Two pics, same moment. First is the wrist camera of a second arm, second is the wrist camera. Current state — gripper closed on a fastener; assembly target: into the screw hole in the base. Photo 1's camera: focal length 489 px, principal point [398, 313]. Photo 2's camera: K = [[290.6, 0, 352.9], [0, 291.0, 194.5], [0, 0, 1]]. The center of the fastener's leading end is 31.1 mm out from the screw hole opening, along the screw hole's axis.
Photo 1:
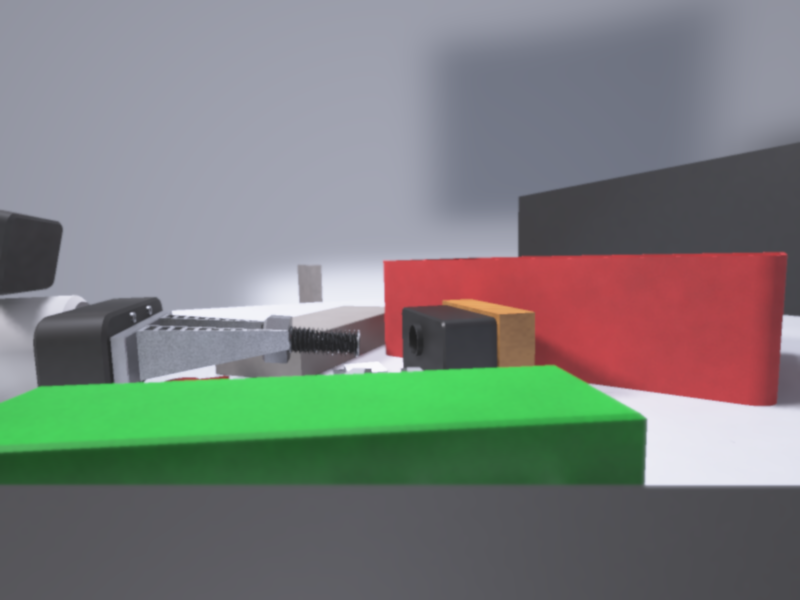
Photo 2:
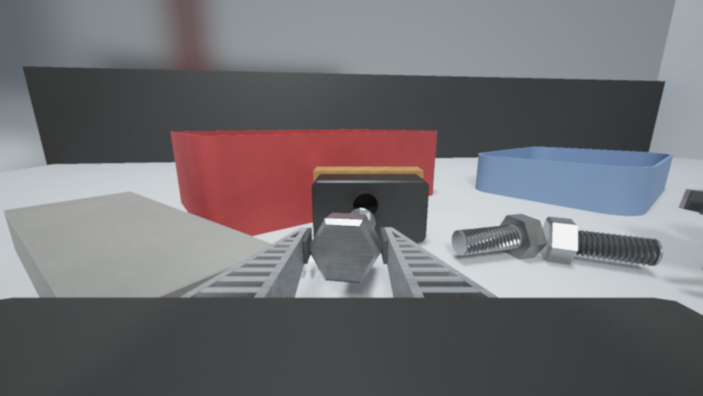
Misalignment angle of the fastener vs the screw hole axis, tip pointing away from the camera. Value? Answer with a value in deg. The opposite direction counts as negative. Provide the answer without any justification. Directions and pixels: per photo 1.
-8
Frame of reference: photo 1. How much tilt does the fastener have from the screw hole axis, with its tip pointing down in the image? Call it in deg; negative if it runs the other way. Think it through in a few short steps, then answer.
Tip at [359, 343]
30 mm back along its center line: [306, 340]
If it were straight, that would be at [306, 347]
The difference has a component of 7.0 px up in the image
At about 1.79 px/mm, that's 7.0 / 1.79 = 3.9 mm
Its tail end leans asin(3.9 / 30) = 7° that way, so its tip points down in the image
Answer: 7
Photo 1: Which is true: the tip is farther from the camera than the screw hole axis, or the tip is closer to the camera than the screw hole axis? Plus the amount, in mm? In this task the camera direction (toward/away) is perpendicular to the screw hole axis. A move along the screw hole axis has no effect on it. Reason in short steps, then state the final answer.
Photo 1: tip at [359, 343], screw hole at [413, 339]
Photo 2: tip at [361, 222], screw hole at [365, 205]
Let g be the gap along the axis, d the offset away from photo 1's camera, and s the offset downward in photo 1
s ≈ 0.2 mm
In photo 1 it looks 30.8 mm out along the axis: 0.96 g + 0.28 d = 30.8
In photo 2 it looks -3.6 mm across the axis (right is positive): -1.0 d + 0.02 s = -3.6
Solving: g = 31.0 mm, d = 3.6 mm
Answer: farther, 3.6 mm
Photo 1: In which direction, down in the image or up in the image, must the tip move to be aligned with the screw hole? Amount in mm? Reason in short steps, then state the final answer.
Tip at [359, 343], screw hole at [413, 339]
Gap along the axis ≈ 31.1 mm
Pushed straight in, it lands at [411, 340]
Its miss has a component of 0.4 px down in the image
Scale that way ≈ 1.72 px/mm
Offset = 0.4 / 1.72 = 0.2 mm
Answer: up, 0.2 mm
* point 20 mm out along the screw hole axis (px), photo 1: [379, 341]
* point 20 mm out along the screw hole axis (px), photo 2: [367, 214]
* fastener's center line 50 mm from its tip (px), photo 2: [343, 250]
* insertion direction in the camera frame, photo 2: [0.00, -0.23, 0.97]
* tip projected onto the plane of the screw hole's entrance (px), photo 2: [360, 206]
